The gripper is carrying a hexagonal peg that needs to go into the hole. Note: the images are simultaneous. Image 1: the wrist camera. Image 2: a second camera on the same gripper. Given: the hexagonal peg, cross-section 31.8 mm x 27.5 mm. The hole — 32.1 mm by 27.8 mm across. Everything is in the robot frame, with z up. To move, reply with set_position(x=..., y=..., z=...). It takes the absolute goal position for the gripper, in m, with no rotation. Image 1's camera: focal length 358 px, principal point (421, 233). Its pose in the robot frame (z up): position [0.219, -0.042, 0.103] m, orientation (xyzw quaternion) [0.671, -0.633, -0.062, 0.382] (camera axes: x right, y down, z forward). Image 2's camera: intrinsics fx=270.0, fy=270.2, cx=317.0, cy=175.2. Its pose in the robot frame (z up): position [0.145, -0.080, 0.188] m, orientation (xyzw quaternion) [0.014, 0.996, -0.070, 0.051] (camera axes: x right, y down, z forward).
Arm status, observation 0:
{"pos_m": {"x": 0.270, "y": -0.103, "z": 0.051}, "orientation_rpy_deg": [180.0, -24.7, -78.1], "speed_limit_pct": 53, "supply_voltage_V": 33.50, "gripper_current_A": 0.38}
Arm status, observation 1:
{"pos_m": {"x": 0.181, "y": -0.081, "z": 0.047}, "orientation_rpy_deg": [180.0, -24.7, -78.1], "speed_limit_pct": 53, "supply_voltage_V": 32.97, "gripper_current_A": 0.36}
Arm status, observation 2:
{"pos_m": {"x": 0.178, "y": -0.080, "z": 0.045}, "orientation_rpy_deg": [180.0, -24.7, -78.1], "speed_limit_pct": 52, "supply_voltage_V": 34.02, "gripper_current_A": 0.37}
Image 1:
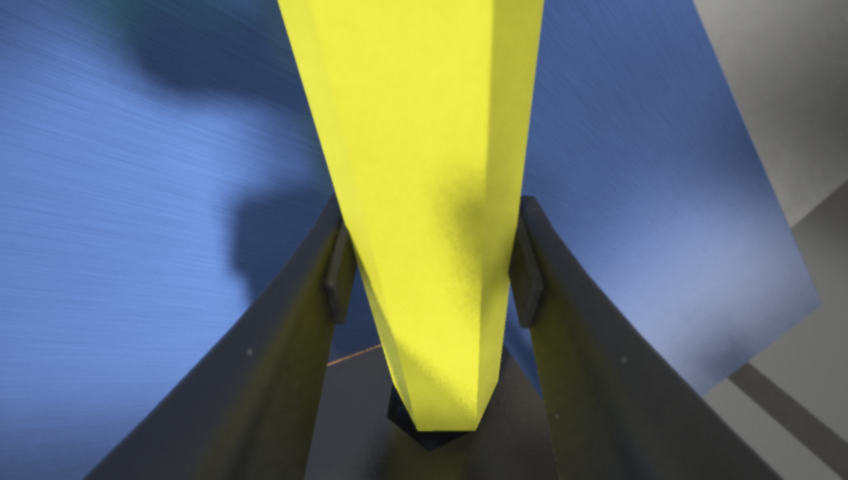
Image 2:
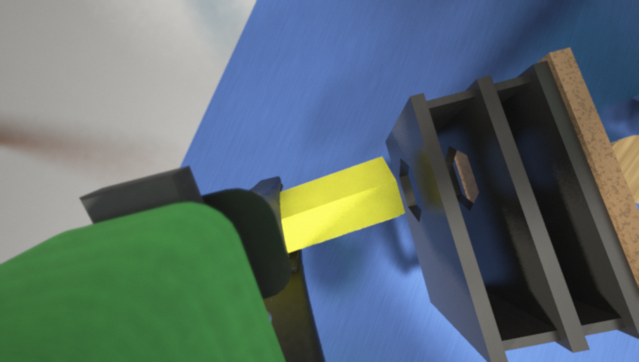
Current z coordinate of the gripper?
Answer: 0.045

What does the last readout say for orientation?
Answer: [180.0, -24.7, -78.1]

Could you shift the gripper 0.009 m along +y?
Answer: set_position(x=0.178, y=-0.071, z=0.045)
